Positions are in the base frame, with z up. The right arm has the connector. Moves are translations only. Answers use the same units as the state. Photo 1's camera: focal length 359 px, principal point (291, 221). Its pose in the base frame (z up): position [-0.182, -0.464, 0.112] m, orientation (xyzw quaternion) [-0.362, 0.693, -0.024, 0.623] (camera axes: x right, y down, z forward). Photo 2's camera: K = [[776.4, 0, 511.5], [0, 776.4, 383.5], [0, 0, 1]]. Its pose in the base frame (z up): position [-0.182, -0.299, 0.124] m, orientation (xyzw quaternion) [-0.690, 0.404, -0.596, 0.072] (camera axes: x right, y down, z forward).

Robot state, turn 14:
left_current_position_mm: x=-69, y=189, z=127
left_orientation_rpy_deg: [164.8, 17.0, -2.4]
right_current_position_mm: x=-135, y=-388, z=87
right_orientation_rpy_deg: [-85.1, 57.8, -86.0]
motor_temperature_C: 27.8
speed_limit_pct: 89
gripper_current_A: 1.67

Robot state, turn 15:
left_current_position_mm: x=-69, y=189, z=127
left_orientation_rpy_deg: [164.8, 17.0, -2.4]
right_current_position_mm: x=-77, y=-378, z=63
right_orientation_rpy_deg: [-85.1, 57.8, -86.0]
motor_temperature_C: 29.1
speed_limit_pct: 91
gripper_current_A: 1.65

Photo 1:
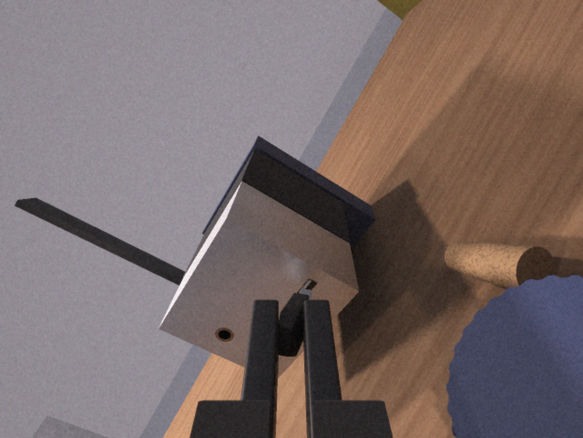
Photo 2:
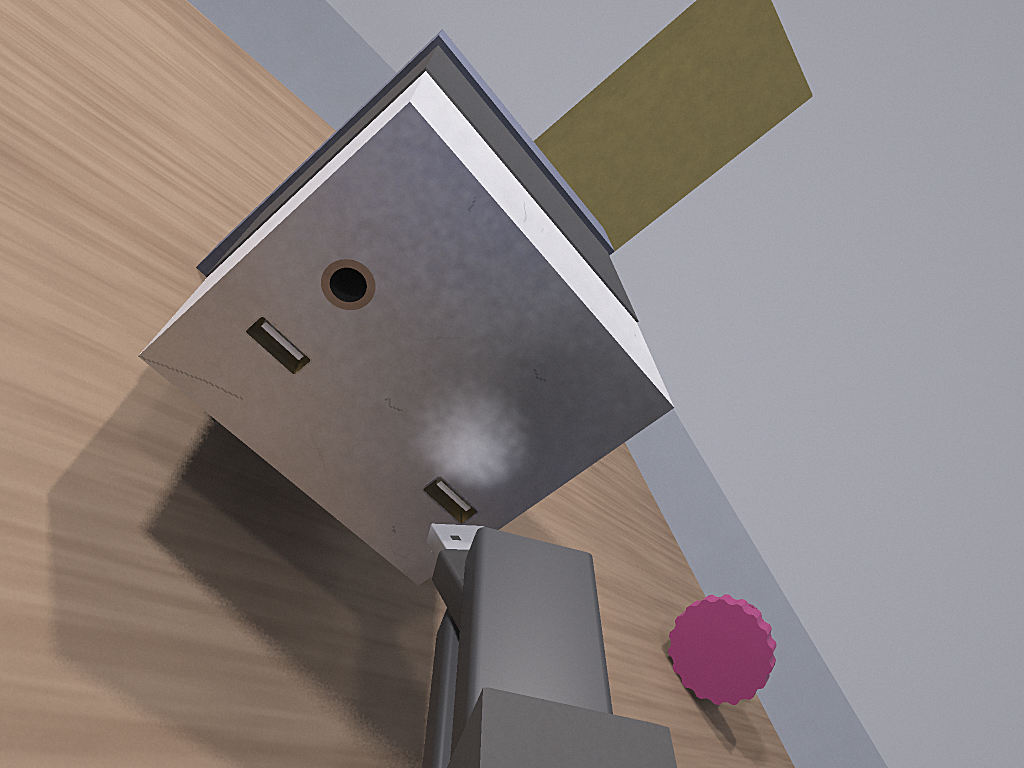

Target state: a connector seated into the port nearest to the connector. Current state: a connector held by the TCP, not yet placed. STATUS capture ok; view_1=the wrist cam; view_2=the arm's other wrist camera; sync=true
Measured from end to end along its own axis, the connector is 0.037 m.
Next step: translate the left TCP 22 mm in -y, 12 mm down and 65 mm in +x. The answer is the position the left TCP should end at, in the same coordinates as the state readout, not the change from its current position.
x=-4, y=167, z=115
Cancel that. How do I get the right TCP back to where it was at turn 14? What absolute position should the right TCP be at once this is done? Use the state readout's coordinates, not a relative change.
x=-135, y=-388, z=87
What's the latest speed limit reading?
91%
